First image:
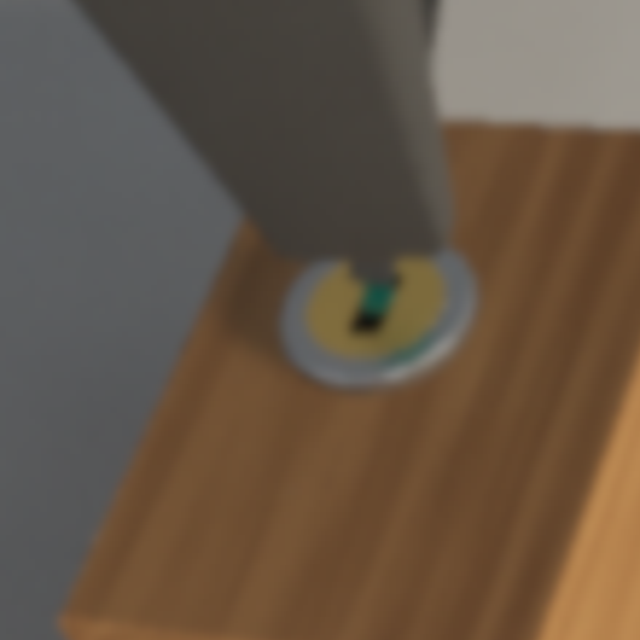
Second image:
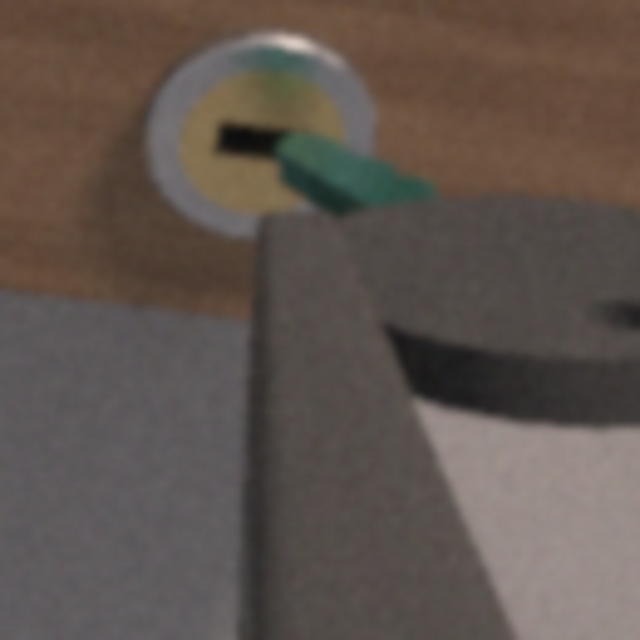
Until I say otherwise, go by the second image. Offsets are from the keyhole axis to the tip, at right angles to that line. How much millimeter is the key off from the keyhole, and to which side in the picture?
2.6 mm to the right
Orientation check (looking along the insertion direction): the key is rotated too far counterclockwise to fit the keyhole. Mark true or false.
True
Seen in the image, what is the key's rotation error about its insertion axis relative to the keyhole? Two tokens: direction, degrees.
anticlockwise 8
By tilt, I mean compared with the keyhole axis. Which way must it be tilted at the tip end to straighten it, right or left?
right
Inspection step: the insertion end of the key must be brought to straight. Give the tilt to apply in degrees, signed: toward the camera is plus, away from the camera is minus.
15°
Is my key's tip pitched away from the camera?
Yes.
